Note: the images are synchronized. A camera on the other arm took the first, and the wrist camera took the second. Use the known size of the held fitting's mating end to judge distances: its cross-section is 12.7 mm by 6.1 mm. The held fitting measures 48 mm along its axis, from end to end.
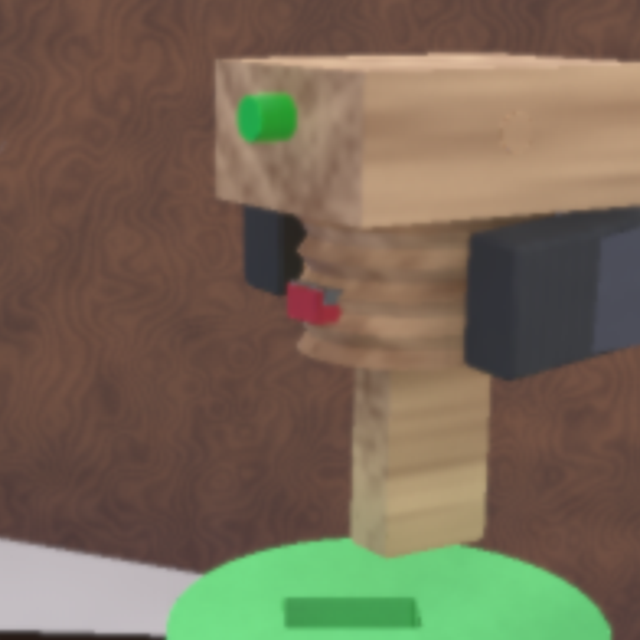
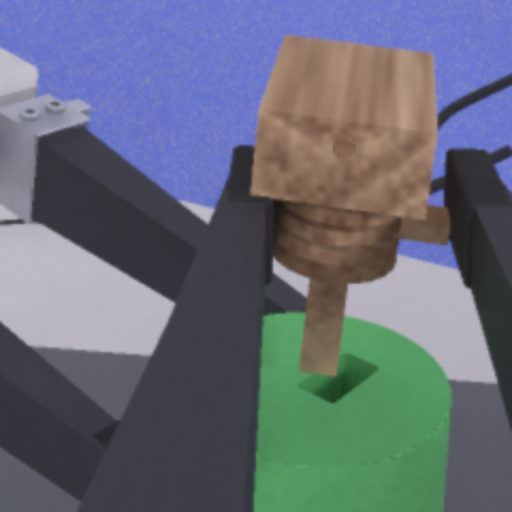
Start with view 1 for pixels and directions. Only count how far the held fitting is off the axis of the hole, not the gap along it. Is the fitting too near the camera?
No
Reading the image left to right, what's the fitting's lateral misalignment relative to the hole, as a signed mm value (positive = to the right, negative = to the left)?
+7 mm
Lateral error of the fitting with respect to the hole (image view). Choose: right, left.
Right
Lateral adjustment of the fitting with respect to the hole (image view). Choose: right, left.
Left
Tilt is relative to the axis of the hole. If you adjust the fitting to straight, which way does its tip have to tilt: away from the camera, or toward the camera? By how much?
Away from the camera, 5 degrees
